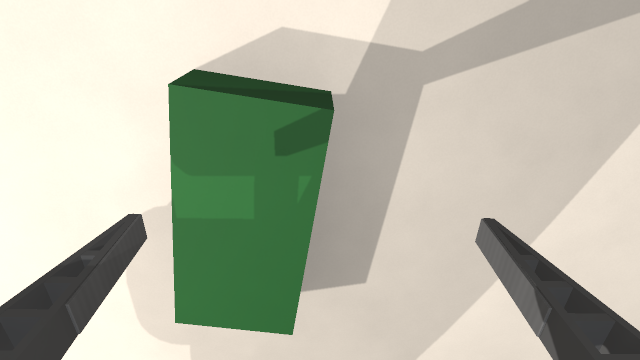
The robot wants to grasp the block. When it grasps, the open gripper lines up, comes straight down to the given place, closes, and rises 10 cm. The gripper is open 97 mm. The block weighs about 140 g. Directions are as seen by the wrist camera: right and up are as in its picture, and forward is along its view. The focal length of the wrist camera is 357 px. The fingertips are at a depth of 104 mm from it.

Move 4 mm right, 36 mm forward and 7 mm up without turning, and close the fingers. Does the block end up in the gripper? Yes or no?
No

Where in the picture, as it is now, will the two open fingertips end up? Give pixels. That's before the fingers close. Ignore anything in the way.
[200, 197] and [447, 200]
